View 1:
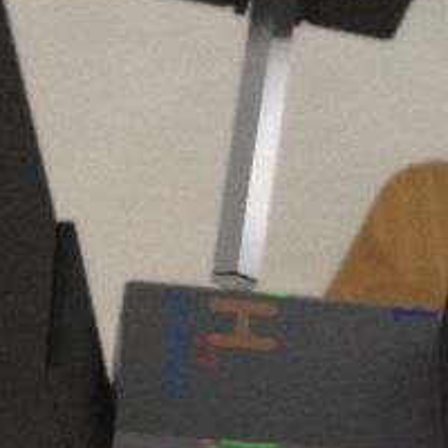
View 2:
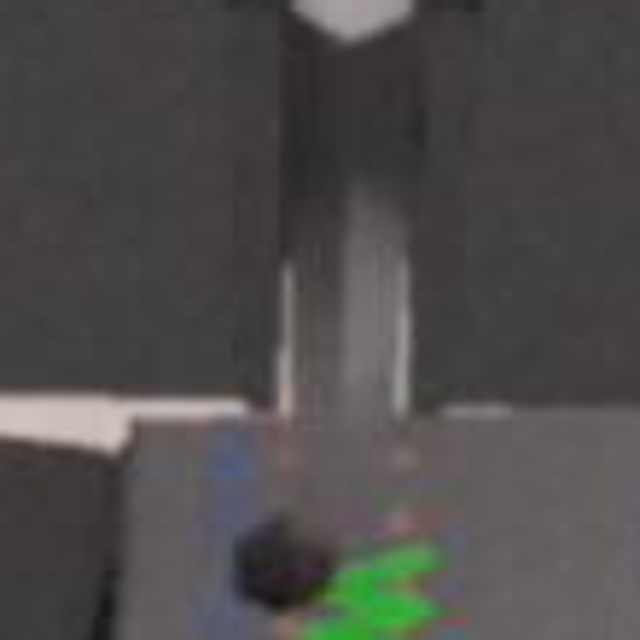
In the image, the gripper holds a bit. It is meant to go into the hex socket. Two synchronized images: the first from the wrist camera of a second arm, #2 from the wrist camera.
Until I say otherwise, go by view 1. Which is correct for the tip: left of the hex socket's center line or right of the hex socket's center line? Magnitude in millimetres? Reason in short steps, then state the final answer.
Tip at (233, 283), hex socket at (201, 318)
Gap along the axis ≈ 4.7 mm
Pushed straight in, it lands at (232, 324)
Its miss has a component of 31.2 px right
Scale that way ≈ 9.78 px/mm
Offset = 31.2 / 9.78 = 3.2 mm
Answer: right, 3.2 mm
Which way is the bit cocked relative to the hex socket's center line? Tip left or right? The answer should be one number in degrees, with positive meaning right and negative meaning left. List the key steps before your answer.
Tip at (233, 283)
30 mm back along its center line: (270, 25)
If it were straight, that would be at (240, 41)
The difference has a component of 28.5 px right
At about 9.05 px/mm, that's 28.5 / 9.05 = 3.1 mm
Its tail end leans asin(3.1 / 30) = 6° that way, so its tip points left
Answer: -6
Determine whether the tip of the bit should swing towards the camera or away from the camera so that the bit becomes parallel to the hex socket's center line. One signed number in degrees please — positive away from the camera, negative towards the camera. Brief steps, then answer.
Tip at (233, 283)
30 mm back along its center line: (270, 25)
If it were straight, that would be at (240, 41)
The difference has a component of 20.8 px towards the camera
At about 5.64 px/mm, that's 20.8 / 5.64 = 3.7 mm
Its tail end leans asin(3.7 / 30) = 7° that way, so its tip points away from the camera
Answer: -7
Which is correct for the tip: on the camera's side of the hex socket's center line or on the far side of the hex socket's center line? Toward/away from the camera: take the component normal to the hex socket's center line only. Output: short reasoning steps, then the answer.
View 1: tip at (233, 283), hex socket at (201, 318)
View 2: tip at (341, 503), hex socket at (282, 563)
Let g be the gap along the axis, d the offset away from view 1's camera, and s the offset to the right in view 1
s ≈ 3.2 mm
In view 1 it looks 3.8 mm out along the axis: 0.91 g - 0.42 d + 0.01 s = 3.8
In view 2 it looks 2.3 mm out along the axis: 0.48 g + 0.83 d - 0.28 s = 2.3
Solving: g = 4.7 mm, d = 1.1 mm
Answer: far side
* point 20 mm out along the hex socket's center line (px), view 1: (207, 148)
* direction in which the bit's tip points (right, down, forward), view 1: [-0.13, 0.96, -0.24]
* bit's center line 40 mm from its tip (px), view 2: (350, 130)
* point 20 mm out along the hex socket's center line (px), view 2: (241, 354)
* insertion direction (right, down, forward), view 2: [0.05, 0.56, 0.83]
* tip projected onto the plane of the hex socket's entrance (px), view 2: (348, 549)
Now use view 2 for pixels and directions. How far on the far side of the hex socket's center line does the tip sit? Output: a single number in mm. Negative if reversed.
0.1
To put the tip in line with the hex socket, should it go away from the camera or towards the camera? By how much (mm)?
towards, 0.1 mm
